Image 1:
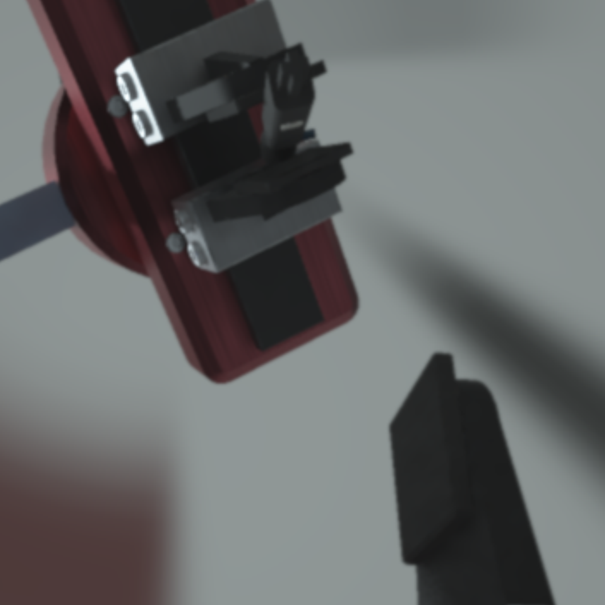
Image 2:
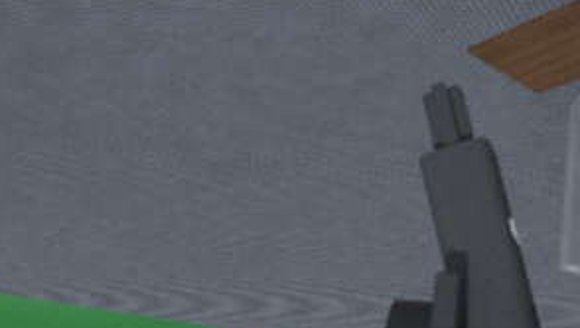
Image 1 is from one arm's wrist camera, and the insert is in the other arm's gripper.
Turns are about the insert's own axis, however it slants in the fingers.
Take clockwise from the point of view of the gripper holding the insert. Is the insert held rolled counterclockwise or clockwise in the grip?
counterclockwise
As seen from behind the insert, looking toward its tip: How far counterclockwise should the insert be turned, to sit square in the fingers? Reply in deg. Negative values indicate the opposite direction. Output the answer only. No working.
-11
